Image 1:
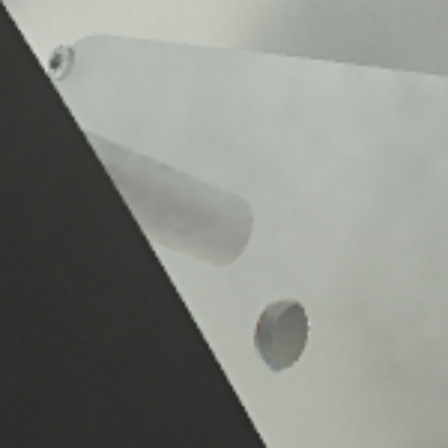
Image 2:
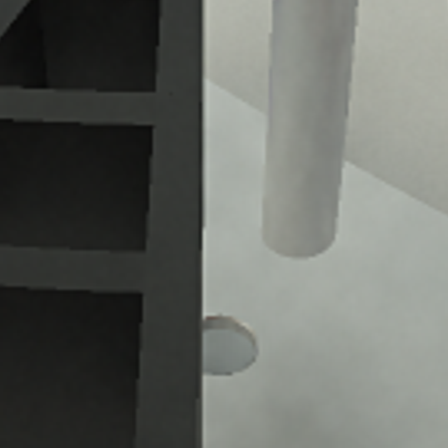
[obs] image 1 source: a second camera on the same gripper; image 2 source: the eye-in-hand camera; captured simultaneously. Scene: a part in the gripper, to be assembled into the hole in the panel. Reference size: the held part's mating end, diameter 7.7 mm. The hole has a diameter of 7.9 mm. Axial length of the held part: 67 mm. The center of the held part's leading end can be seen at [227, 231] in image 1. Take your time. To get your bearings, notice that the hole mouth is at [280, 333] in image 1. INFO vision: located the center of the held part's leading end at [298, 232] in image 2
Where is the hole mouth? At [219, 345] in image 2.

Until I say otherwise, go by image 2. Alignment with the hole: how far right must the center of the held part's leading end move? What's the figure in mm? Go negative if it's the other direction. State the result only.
-7.8
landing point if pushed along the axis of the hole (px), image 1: [320, 258]
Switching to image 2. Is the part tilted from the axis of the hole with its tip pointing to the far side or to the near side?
near side
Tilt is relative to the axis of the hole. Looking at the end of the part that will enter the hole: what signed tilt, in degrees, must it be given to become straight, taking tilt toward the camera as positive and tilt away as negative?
-5°
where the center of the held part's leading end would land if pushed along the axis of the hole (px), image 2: [293, 306]
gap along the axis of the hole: 14.8 mm
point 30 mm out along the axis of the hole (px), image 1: [72, 285]
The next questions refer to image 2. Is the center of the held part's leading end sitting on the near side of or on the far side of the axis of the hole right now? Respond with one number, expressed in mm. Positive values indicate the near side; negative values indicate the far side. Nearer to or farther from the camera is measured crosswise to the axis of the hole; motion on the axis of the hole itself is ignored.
-5.8
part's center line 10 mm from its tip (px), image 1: [155, 201]
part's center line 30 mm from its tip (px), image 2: [314, 20]
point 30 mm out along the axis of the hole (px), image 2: [220, 184]
